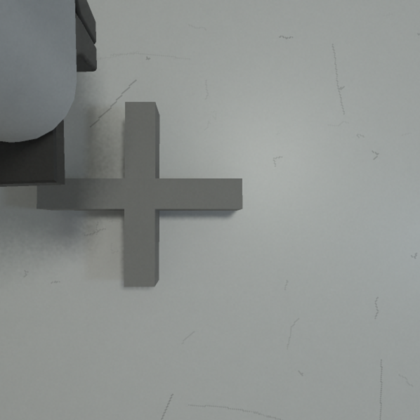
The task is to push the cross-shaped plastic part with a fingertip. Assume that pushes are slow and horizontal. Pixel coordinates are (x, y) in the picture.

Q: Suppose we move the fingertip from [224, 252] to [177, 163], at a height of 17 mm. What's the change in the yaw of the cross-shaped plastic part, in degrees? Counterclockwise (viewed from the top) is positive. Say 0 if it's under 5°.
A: 36
